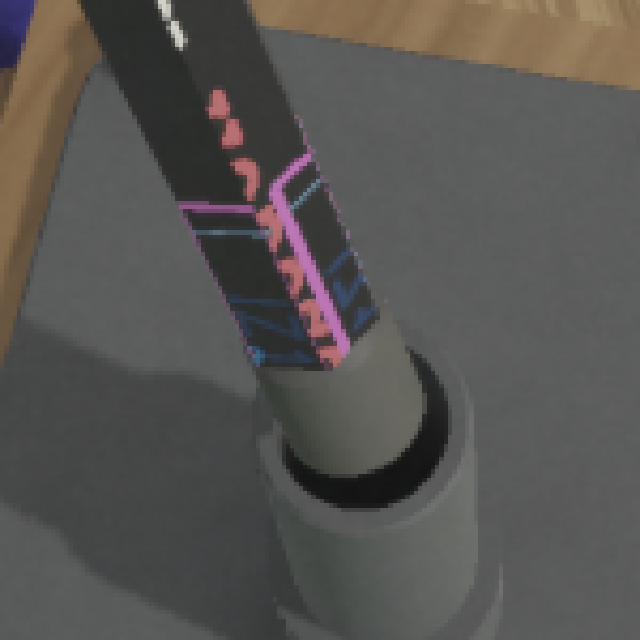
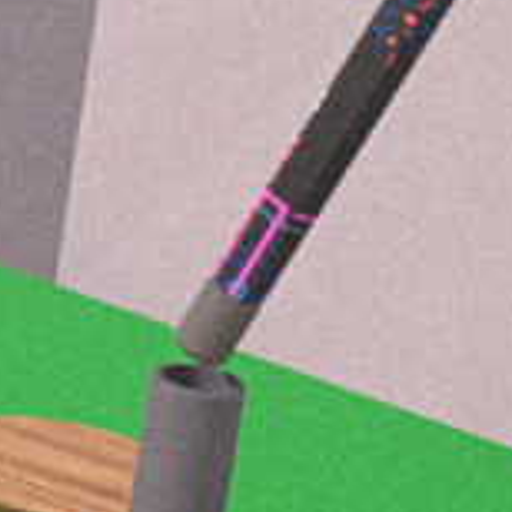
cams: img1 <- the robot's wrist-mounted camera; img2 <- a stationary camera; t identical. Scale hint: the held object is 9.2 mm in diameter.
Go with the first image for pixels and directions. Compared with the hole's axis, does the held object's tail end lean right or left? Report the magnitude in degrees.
8.8° left
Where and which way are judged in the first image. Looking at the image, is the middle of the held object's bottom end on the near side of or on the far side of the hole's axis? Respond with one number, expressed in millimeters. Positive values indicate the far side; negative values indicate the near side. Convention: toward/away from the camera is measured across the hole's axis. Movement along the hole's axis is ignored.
-1.0
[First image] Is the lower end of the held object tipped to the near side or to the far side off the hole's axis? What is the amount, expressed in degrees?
20.0° to the near side
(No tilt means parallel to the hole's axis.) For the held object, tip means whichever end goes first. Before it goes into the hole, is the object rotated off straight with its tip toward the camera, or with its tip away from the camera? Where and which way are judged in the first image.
It's rotated with its tip toward the camera.
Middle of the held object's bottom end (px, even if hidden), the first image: (358, 421)
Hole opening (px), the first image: (361, 420)
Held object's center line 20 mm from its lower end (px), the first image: (272, 232)
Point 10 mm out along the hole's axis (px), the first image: (353, 377)
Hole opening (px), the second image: (198, 378)
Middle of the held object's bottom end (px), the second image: (197, 352)
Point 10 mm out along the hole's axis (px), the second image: (208, 316)
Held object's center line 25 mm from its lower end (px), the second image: (281, 218)
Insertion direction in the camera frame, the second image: [-0.12, 0.94, 0.31]
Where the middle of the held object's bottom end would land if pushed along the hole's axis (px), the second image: (193, 375)
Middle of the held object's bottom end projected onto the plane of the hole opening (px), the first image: (361, 436)
